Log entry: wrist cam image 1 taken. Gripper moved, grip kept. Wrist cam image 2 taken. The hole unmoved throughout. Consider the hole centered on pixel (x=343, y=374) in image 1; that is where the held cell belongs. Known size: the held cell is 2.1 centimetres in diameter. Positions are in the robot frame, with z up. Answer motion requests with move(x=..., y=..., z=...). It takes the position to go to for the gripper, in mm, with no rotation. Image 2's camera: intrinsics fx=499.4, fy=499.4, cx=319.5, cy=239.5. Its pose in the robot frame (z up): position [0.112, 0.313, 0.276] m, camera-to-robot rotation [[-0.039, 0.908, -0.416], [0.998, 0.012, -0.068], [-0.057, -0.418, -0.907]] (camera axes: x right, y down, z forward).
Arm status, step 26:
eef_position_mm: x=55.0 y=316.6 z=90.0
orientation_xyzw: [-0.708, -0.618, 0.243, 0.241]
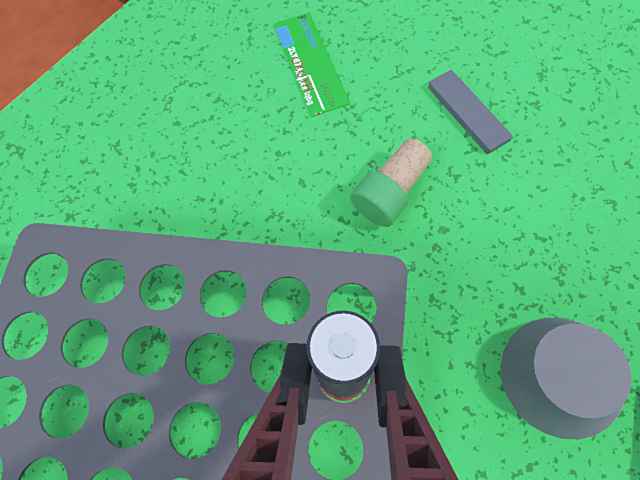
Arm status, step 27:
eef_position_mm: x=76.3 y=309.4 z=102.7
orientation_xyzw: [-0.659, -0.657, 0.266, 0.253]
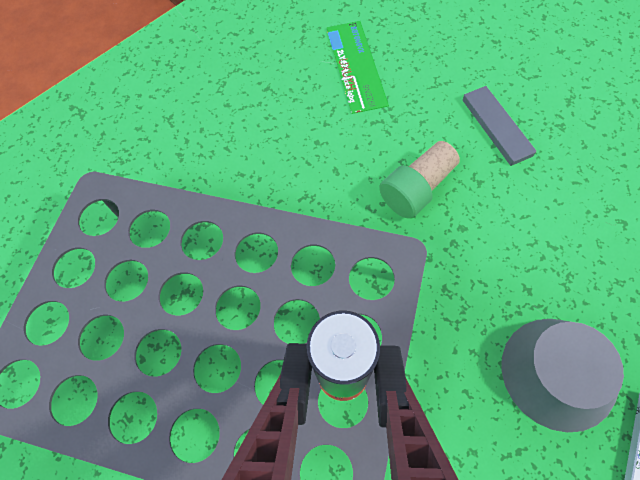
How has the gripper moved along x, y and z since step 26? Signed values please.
x=21.3 y=-7.2 z=12.7
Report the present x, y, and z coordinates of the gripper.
x=76.3 y=309.4 z=102.7
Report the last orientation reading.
[-0.659, -0.657, 0.266, 0.253]
